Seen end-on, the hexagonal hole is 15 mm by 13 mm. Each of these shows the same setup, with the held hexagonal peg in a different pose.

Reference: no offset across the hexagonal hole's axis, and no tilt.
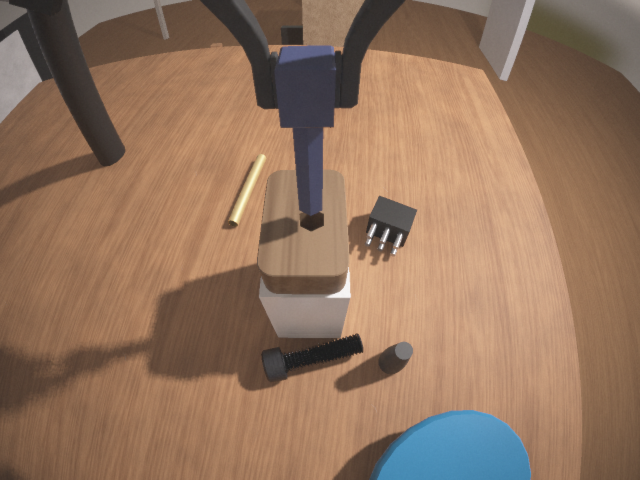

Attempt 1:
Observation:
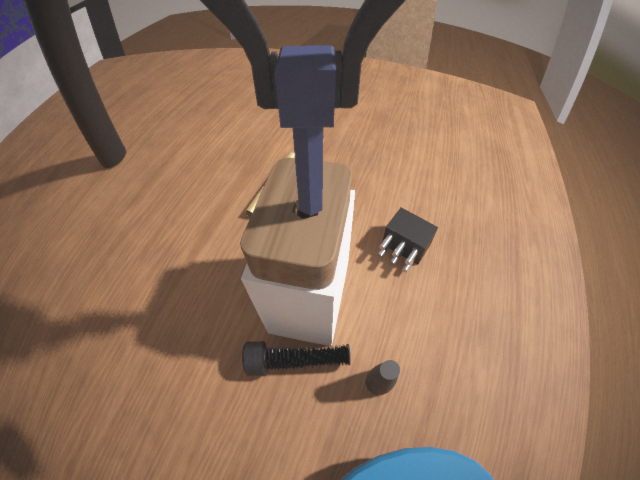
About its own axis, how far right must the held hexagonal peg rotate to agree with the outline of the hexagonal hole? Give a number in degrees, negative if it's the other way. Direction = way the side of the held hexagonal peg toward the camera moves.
-11.8
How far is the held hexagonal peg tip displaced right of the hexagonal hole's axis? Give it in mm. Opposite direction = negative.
2.2
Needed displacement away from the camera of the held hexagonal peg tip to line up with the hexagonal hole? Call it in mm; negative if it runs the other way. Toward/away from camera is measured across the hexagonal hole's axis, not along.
0.8
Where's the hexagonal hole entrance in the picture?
[306, 207]
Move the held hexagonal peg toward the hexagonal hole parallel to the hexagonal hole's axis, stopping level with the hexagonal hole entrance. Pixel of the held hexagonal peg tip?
[311, 208]
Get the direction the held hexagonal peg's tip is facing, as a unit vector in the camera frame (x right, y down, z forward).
[0.00, 0.53, 0.85]
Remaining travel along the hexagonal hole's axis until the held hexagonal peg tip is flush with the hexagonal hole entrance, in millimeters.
2.0 mm

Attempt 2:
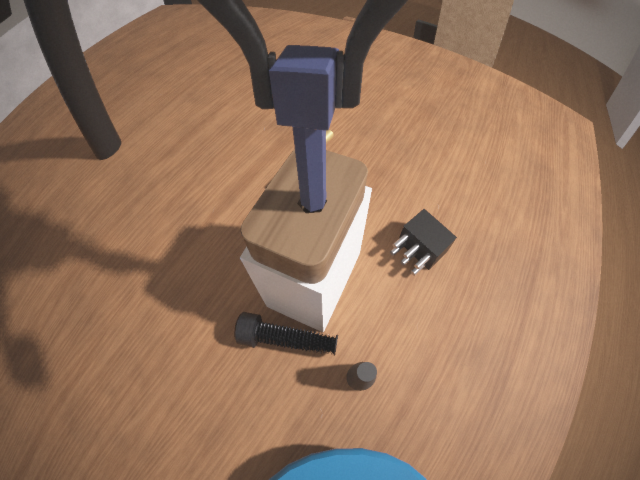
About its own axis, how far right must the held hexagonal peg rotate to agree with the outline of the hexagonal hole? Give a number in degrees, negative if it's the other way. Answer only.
-12.4
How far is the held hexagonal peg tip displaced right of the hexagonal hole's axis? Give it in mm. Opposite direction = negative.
0.8
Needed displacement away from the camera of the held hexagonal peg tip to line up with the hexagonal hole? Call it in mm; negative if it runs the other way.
0.3
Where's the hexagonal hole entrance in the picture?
[312, 202]
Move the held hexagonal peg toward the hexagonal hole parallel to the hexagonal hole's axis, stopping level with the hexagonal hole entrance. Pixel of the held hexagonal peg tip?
[313, 202]
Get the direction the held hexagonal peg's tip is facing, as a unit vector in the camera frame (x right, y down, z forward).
[0.02, 0.50, 0.87]
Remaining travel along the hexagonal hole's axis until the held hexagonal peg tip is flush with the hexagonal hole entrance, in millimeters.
0.4 mm

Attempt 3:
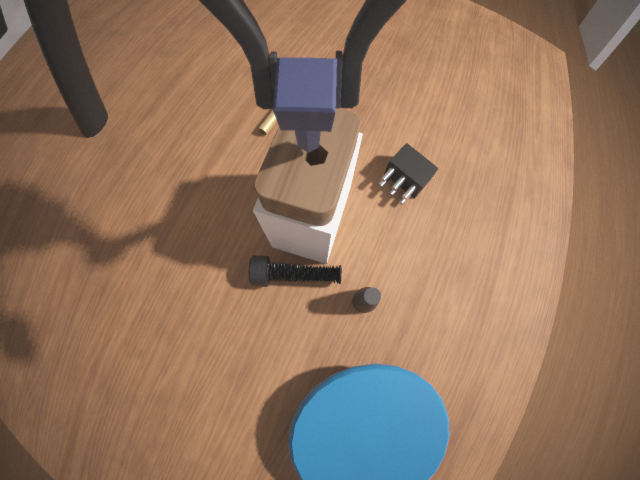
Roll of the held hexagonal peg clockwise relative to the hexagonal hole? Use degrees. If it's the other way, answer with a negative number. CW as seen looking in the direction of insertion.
-15.7
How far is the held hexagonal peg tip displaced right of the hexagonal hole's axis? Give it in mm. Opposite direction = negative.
-3.3
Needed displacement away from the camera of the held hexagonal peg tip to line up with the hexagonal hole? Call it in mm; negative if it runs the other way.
-3.6
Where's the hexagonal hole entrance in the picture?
[315, 154]
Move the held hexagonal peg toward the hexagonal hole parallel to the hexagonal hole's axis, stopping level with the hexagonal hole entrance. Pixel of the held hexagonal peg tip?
[309, 149]
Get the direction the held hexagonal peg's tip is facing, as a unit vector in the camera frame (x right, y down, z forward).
[-0.02, -0.08, 1.00]
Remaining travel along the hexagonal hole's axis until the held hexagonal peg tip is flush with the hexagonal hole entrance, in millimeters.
8.3 mm

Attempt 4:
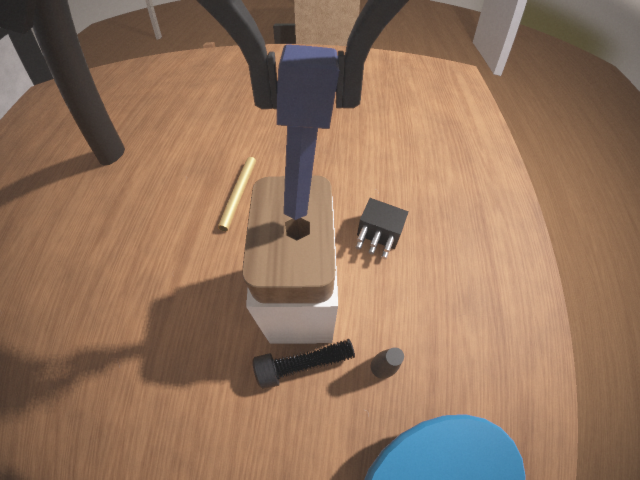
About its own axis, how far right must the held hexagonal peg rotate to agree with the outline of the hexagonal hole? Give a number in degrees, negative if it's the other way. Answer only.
1.2
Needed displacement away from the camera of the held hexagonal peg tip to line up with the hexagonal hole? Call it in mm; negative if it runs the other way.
-2.5
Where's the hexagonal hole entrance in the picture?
[297, 228]
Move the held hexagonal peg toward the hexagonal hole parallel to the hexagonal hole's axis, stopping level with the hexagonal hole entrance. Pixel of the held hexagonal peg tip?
[296, 224]
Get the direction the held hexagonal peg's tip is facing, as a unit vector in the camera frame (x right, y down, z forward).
[-0.11, 0.57, 0.81]
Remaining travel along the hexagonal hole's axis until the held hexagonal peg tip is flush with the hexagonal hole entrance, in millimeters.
11.8 mm

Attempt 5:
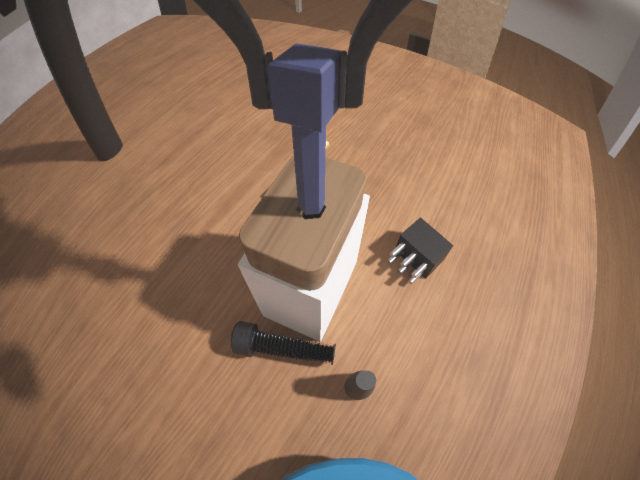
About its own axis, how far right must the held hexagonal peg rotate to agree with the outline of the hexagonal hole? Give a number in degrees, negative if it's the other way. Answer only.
0.0
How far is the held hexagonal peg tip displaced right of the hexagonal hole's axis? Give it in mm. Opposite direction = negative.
0.2
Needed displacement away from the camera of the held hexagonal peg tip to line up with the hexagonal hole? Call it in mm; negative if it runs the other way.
-0.1
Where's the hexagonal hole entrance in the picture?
[311, 208]
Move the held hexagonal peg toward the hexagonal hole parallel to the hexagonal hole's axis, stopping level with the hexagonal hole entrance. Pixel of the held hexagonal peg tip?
[311, 208]
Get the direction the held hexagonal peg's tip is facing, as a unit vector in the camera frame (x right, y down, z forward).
[0.00, 0.53, 0.85]
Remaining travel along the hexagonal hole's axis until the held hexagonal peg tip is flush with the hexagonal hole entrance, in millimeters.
1.7 mm

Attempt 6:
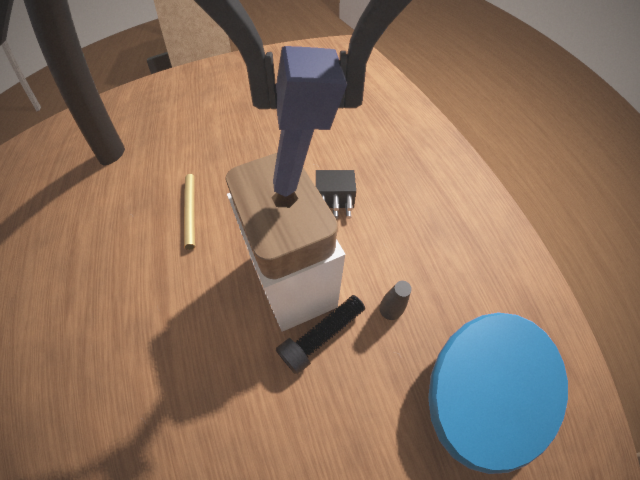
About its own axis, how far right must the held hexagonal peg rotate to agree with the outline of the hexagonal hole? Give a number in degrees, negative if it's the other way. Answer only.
14.8
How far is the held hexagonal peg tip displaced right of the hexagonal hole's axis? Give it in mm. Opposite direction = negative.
0.6
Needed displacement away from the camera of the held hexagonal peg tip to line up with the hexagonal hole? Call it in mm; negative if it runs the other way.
2.1
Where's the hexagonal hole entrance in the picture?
[284, 198]
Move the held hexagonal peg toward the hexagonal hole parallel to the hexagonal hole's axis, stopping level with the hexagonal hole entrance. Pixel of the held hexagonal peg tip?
[286, 200]
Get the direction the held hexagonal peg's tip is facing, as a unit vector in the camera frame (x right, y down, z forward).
[-0.21, 0.35, 0.91]
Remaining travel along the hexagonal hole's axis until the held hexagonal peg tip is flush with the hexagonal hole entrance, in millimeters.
11.7 mm

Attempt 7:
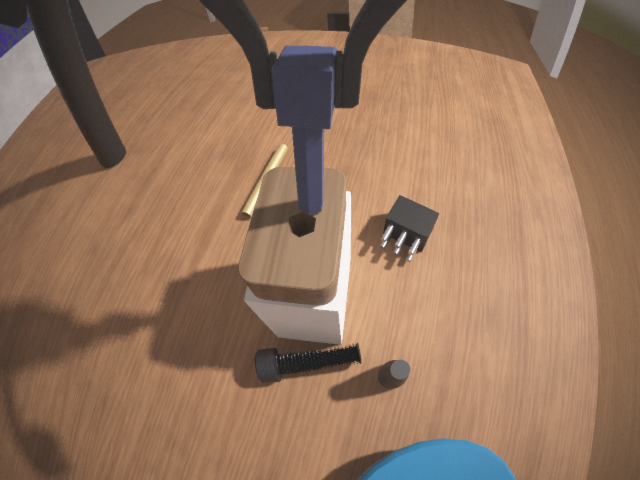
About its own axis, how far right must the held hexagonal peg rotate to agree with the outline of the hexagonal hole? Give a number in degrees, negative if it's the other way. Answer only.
0.0
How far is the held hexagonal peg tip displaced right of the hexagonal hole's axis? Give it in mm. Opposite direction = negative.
6.2
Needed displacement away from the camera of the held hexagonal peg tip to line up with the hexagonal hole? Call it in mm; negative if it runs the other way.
-8.5
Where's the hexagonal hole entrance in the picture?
[301, 224]
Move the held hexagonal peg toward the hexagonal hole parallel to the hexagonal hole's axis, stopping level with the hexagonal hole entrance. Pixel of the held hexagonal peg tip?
[311, 207]
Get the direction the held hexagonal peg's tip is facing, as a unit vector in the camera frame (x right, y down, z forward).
[0.00, 0.53, 0.85]
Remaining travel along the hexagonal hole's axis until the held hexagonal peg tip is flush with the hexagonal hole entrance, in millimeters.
1.1 mm
